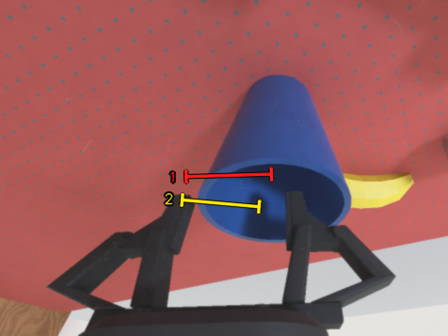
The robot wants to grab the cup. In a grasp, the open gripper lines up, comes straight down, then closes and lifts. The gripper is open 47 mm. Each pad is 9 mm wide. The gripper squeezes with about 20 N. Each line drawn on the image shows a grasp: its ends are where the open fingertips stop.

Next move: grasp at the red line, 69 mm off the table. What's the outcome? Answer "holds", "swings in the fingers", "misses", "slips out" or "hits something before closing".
holds
